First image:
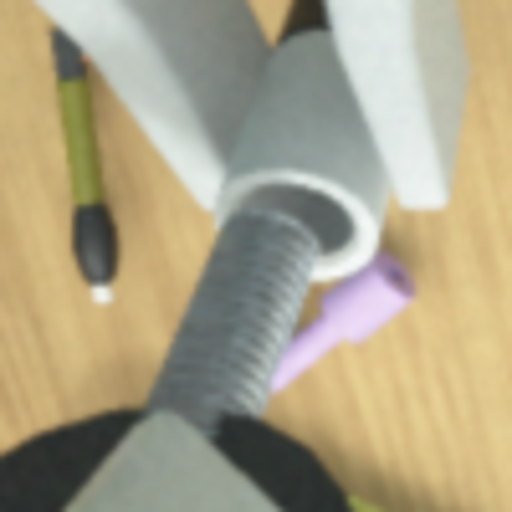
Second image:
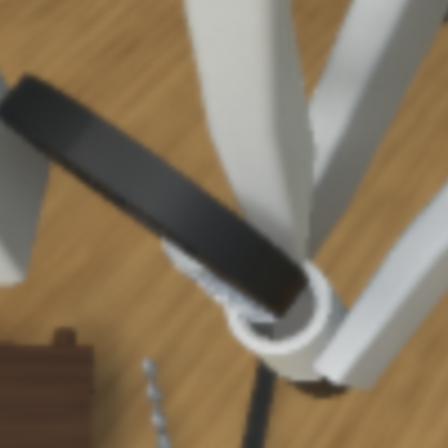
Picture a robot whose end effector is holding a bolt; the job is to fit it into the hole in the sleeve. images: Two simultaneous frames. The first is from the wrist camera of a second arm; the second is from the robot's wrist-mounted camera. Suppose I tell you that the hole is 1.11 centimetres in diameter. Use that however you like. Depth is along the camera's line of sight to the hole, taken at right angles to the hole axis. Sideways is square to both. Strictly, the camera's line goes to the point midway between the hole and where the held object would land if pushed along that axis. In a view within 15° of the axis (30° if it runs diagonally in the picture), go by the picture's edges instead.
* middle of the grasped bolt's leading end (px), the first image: (272, 238)
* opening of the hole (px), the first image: (296, 227)
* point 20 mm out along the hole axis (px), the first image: (243, 389)
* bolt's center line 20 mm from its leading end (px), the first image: (204, 408)
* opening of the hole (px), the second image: (278, 303)
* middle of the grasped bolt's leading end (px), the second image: (266, 292)
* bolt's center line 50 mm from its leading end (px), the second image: (128, 176)
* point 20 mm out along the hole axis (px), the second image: (244, 266)
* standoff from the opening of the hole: 1.7 mm
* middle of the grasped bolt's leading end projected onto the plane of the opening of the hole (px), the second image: (268, 295)
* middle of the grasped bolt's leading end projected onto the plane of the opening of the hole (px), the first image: (276, 226)

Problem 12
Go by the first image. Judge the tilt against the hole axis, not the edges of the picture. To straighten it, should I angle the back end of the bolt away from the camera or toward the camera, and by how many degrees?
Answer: Toward the camera, 4 degrees

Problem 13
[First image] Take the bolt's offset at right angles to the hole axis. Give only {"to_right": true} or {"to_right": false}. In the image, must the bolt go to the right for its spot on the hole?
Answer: {"to_right": true}

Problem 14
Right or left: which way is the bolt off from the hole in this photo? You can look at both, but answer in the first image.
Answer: It's off to the left.
